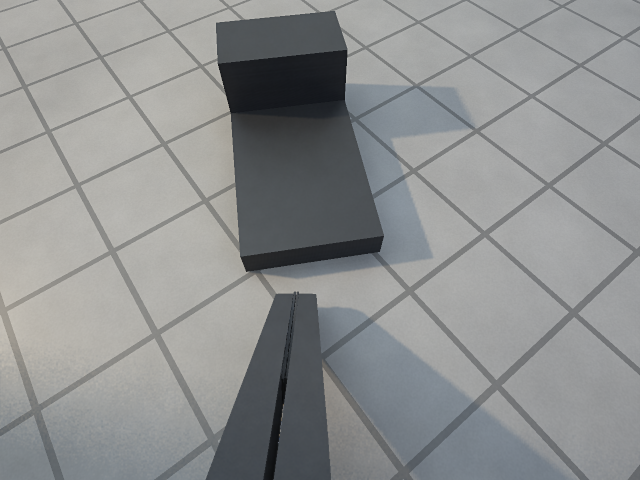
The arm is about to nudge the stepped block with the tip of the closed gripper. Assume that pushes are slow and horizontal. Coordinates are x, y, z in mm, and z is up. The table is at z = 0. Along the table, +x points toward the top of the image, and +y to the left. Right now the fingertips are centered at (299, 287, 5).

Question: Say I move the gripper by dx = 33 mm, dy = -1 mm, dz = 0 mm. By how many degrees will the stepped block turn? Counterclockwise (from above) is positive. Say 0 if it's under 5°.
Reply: 0

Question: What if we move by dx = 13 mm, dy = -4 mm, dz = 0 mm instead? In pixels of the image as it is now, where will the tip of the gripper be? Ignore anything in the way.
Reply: (308, 269)
